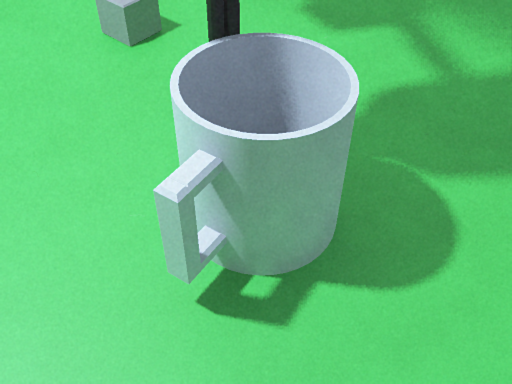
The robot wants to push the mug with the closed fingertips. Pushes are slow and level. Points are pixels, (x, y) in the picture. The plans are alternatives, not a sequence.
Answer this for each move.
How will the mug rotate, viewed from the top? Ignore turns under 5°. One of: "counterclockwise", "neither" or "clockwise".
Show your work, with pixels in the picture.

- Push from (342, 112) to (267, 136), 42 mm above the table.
Center of mass: (255, 171)
Looking along the push, its line passes 16 mm right of the center of mass.
Pushing on the right turns it counterclockwise.
Answer: counterclockwise

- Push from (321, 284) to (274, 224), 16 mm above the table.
Center of mass: (255, 171)
The line of the push goes through the center of mass.
That leaves almost no lever to turn it.
Answer: neither

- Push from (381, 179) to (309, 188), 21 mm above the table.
Center of mass: (255, 171)
The line of the push goes through the center of mass.
That leaves almost no lever to turn it.
Answer: neither

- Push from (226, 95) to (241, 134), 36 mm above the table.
Center of mass: (255, 171)
The line of the push goes through the center of mass.
That leaves almost no lever to turn it.
Answer: neither

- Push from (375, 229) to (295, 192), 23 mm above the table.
Center of mass: (255, 171)
Looking along the push, its line passes 10 mm right of the center of mass.
Pushing on the right turns it counterclockwise.
Answer: counterclockwise

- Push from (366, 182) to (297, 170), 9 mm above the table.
Center of mass: (255, 171)
Looking along the push, its line passes 35 mm right of the center of mass.
Pushing on the right turns it counterclockwise.
Answer: counterclockwise

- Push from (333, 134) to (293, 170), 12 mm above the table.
Center of mass: (255, 171)
The line of the push goes through the center of mass.
That leaves almost no lever to turn it.
Answer: neither

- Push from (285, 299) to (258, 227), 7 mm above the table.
Center of mass: (255, 171)
Looking along the push, its line passes 1 mm left of the center of mass.
That leaves almost no lever to turn it.
Answer: neither
